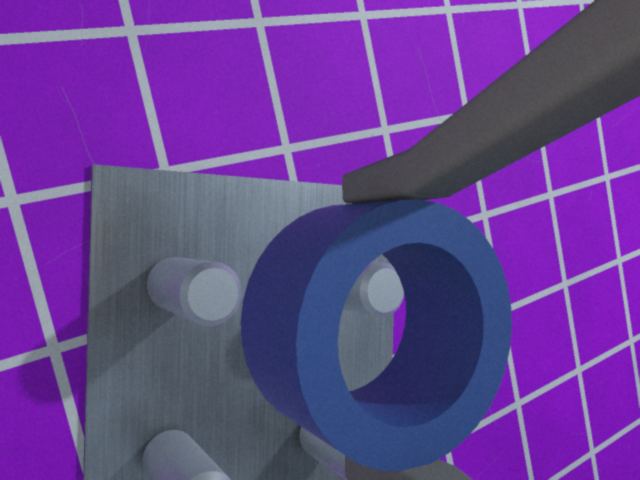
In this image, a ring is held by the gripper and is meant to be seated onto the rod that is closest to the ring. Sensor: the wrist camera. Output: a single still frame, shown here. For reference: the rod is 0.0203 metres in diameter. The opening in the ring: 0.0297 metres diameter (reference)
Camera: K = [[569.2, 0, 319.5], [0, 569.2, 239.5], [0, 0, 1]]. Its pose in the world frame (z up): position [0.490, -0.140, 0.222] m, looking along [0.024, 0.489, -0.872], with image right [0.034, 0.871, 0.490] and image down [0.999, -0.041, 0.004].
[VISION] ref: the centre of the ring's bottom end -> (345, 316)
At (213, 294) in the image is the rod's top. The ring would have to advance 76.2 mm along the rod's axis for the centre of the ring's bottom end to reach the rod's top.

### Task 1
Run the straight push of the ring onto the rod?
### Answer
Yes. It's lined up and straight, so guide it straight on.
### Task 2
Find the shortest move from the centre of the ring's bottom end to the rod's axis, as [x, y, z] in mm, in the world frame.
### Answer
[2.3, -0.9, 0.0]
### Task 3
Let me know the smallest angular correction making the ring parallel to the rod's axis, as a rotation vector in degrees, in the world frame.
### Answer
[0, -1, 0]
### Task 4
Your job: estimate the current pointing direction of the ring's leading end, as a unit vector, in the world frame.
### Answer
[-0.01, 0.00, -1.00]
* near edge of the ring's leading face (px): (244, 290)
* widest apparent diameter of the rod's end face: 53 px
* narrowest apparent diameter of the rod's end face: 49 px
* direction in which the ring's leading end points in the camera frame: [-0.49, -0.02, 0.87]
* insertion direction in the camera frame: [-0.49, 0.00, 0.87]
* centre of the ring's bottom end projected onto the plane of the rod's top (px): (215, 286)
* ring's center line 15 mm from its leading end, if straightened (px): (391, 327)
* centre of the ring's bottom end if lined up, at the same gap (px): (341, 328)
